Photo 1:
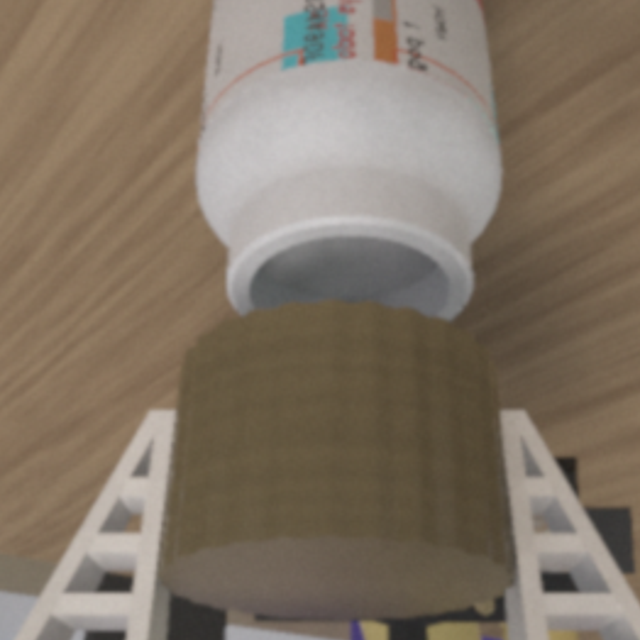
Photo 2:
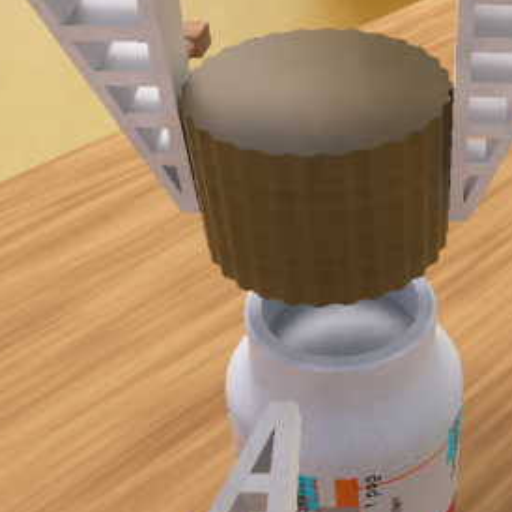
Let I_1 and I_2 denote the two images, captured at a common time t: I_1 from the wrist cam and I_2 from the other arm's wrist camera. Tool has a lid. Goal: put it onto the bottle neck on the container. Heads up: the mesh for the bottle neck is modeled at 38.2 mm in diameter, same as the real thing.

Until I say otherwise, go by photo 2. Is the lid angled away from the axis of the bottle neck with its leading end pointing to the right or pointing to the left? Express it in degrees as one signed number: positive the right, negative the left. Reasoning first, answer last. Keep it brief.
Leading end at (328, 229)
20 mm back along its center line: (321, 133)
If it were straight, that would be at (322, 133)
The difference has a component of 1.2 px to the left
At about 5.81 px/mm, that's 1.2 / 5.81 = 0.2 mm
Its tail end leans asin(0.2 / 20) = 1° that way, so its leading end points to the right
Answer: 1

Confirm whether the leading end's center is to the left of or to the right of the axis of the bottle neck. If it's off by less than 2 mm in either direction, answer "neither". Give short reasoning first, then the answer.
Leading end at (328, 229), bottle neck at (340, 302)
Gap along the axis ≈ 16.1 mm
Pushed straight on, it lands at (333, 295)
Its miss has a component of 7.1 px to the left
Scale that way ≈ 5.03 px/mm
Offset = 7.1 / 5.03 = 1.4 mm
Answer: neither

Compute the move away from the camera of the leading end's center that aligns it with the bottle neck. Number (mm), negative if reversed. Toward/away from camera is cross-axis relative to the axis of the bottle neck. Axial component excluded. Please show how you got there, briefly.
Photo 2: leading end at (328, 229), bottle neck at (340, 302)
Photo 1: leading end at (338, 381), bottle neck at (349, 295)
Let g be the gap along the axis, d the offset away from photo 2's camera, and s the offset to the right in photo 2
s ≈ -1.4 mm
In photo 2 it looks 13.8 mm out along the axis: 0.76 g + 0.64 d = 13.8
In photo 1 it looks 12.4 mm out along the axis: 0.84 g - 0.53 d - 0.07 s = 12.4
Solving: g = 16.1 mm, d = 2.4 mm
Answer: -2.4

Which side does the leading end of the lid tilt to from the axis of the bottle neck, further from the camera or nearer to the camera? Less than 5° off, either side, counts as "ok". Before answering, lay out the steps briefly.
If it were straight, the lid would be seen about 55° from end-on
It's seen about 55° from end-on
Its tail end leans 55 - 55 = 0°
Answer: ok

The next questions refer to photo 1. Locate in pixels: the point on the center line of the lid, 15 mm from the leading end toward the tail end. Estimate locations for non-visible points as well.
(337, 481)

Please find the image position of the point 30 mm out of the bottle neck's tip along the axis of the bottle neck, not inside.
(351, 478)

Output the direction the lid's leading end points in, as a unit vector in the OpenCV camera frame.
[0.01, -0.88, 0.48]

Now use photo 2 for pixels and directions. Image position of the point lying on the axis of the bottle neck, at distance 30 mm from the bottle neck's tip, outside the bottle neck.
(333, 171)

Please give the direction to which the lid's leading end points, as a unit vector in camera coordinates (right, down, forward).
[0.00, 0.74, 0.68]

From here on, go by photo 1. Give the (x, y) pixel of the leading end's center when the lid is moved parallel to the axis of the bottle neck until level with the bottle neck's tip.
(338, 288)

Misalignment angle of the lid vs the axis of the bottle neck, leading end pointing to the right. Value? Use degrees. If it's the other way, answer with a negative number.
1

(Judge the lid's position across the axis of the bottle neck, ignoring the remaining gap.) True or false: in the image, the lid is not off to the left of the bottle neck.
False

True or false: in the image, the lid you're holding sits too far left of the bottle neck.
True

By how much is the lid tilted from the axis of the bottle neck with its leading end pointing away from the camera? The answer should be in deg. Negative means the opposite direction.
0
